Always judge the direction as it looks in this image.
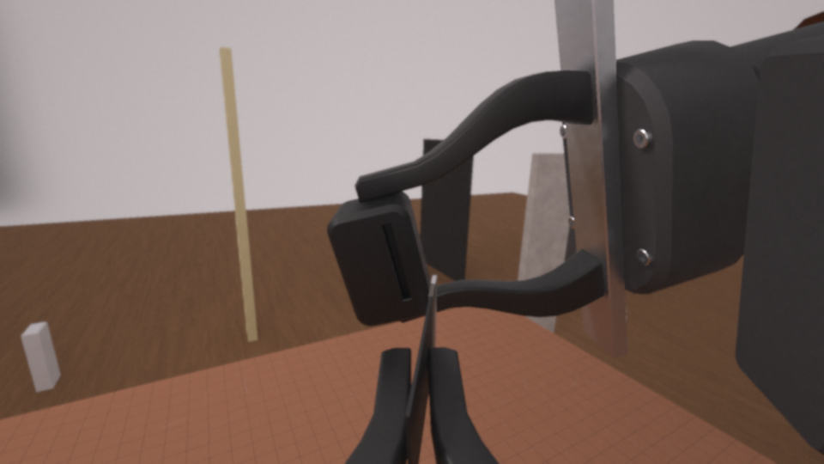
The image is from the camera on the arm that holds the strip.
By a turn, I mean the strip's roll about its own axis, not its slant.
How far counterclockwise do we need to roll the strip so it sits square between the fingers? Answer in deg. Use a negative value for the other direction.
0
